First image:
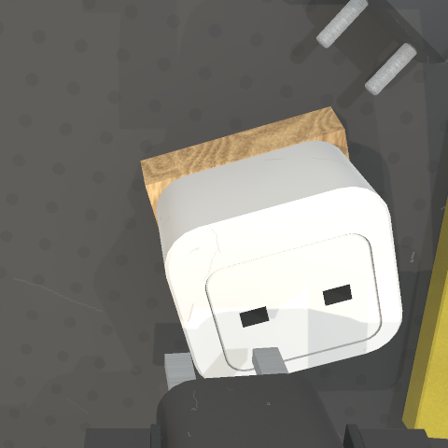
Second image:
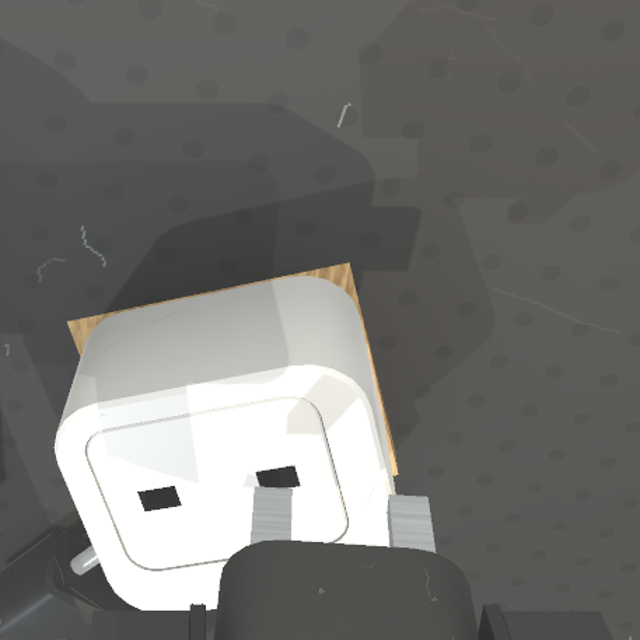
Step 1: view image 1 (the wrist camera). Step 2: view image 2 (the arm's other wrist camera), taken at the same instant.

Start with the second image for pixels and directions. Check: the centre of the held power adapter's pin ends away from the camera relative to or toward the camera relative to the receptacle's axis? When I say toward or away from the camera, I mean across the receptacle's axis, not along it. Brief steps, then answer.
The second image: tip at (339, 498), receptacle at (218, 489)
The first image: tip at (220, 355), receptacle at (295, 306)
Let g be the gap along the axis, d the offset away from the second image's camera, and s the offset to the right in the second image
s ≈ 20.9 mm
In the second image it looks -0.3 mm out along the axis: 0.64 g + 0.76 d - 0.07 s = -0.3
In the first image it looks 4.4 mm out along the axis: 0.61 g - 0.73 d - 0.31 s = 4.4
Solving: g = 9.8 mm, d = -6.7 mm
Final answer: toward

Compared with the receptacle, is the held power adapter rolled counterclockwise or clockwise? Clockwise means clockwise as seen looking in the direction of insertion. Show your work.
Across its tip, its midline runs from (254, 493) to (426, 504)
Matched to the receptacle, that would run from (256, 510) to (425, 486)
So it's rolled about 15° clockwise
Final answer: clockwise
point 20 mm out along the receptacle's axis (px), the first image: (317, 354)
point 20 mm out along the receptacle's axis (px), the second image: (211, 569)
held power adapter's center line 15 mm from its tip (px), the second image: (341, 565)
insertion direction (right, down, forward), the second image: [0.08, -0.49, 0.87]
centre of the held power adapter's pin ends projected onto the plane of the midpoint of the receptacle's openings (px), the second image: (336, 461)
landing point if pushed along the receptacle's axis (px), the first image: (215, 332)
